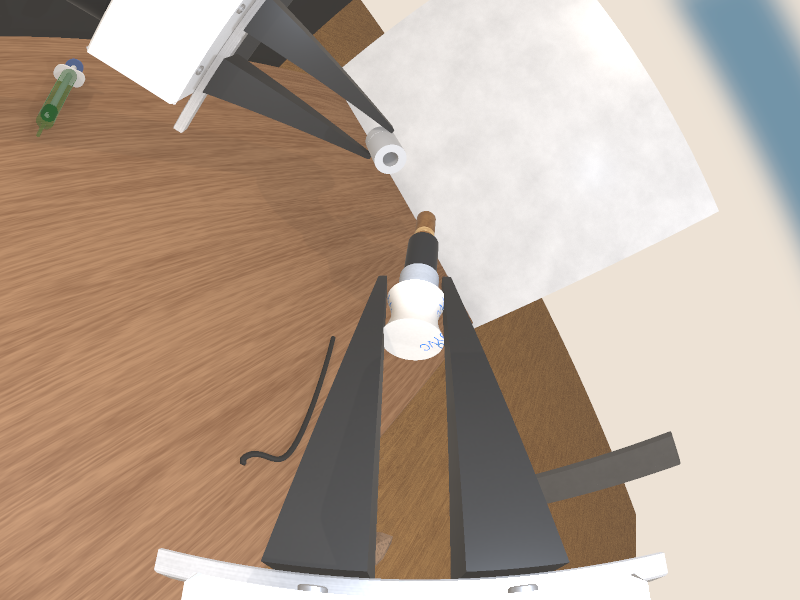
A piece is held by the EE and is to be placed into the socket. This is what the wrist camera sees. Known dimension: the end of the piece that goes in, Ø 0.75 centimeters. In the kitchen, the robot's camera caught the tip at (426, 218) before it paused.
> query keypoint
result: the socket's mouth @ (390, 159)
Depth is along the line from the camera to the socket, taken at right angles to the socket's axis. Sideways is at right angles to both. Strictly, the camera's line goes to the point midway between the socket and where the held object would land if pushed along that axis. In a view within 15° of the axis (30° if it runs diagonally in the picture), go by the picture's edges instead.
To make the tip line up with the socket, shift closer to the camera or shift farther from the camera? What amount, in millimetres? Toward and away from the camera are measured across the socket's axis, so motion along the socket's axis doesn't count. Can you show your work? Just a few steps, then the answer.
Tip at (426, 218), socket at (390, 159)
Gap along the axis ≈ 52.8 mm
Pushed straight in, it lands at (396, 161)
Its miss has a component of 4.5 px farther from the camera
Scale that way ≈ 1.77 px/mm
Offset = 4.5 / 1.77 = 2.5 mm
So: Closer, 2.5 mm

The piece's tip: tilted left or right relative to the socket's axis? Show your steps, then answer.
Tip at (426, 218)
50 mm back along its center line: (415, 308)
If it were straight, that would be at (471, 305)
The difference has a component of 50.7 px left
At about 3.22 px/mm, that's 50.7 / 3.22 = 15.7 mm
Its tail end leans asin(15.7 / 50) = 18° that way, so its tip points right
So: Right

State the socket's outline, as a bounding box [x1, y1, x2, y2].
[382, 152, 398, 166]
